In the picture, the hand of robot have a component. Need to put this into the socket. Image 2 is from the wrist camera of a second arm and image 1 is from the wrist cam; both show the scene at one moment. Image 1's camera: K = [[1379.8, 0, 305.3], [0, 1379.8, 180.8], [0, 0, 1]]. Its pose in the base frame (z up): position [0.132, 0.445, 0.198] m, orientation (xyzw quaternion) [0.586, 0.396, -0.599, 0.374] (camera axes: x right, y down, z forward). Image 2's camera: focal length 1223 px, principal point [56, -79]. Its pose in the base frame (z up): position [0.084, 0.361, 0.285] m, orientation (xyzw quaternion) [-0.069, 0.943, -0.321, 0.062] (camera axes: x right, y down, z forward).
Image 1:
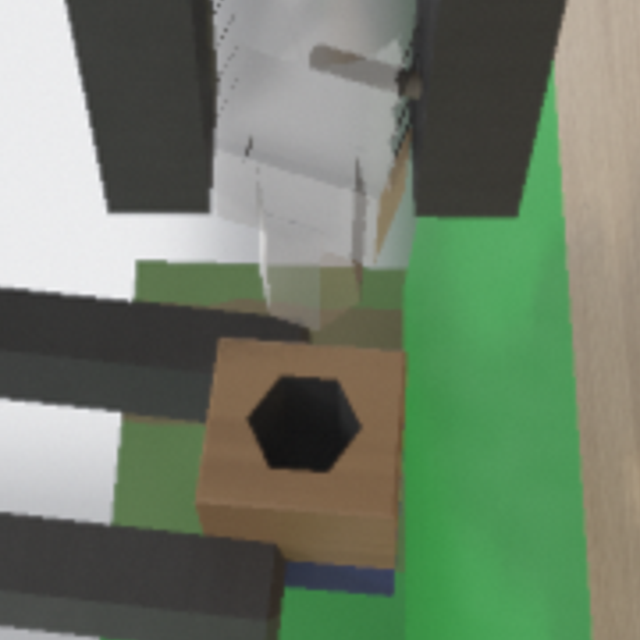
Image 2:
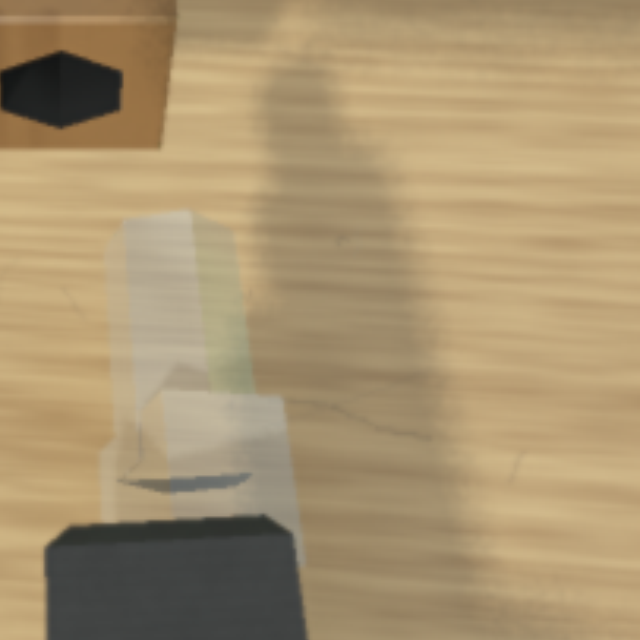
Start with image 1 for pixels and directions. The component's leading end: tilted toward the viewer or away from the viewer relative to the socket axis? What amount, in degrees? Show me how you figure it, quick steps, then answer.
Leading end at [310, 287]
30 mm back along its center line: [312, 81]
If it were straight, that would be at [294, 89]
The difference has a component of 6.6 px away from the viewer
At about 10.43 px/mm, that's 6.6 / 10.43 = 0.6 mm
Its back end leans asin(0.6 / 30) = 1° that way, so its leading end points toward the viewer
Answer: toward, 1°
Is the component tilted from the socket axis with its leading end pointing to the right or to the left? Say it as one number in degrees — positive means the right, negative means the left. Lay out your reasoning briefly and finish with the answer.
Leading end at [310, 287]
30 mm back along its center line: [312, 81]
If it were straight, that would be at [294, 89]
The difference has a component of 18.5 px to the right
At about 13.24 px/mm, that's 18.5 / 13.24 = 1.4 mm
Its back end leans asin(1.4 / 30) = 3° that way, so its leading end points to the left
Answer: -3
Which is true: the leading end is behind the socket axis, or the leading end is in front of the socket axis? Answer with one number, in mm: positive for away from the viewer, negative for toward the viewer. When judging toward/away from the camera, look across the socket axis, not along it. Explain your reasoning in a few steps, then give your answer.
Image 1: leading end at [310, 287], socket at [304, 423]
Image 2: leading end at [168, 237], socket at [60, 91]
Let g be the gap along the axis, d the offset away from image 1's camera, and s the offset to the right in image 1
s ≈ 1.7 mm
In image 1 it looks 12.4 mm out along the axis: 0.41 g + 0.91 d - 0.01 s = 12.4
In image 2 it looks 10.8 mm out along the axis: 0.83 g - 0.1 d + 0.55 s = 10.8
Solving: g = 12.8 mm, d = 7.9 mm
Answer: 7.9
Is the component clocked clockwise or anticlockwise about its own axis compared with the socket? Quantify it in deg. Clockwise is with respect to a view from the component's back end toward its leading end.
clockwise, 15°
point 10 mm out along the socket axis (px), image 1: [299, 377]
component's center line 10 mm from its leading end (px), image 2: [180, 371]
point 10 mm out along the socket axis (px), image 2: [61, 201]
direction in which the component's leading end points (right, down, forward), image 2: [-0.03, -0.77, 0.63]
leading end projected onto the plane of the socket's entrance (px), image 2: [158, 93]
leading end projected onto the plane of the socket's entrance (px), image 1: [315, 350]
